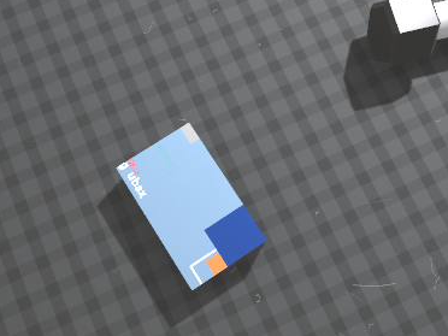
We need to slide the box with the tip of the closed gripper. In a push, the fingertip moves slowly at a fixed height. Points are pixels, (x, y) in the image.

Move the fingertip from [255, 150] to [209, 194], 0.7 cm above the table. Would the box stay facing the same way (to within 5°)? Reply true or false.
true
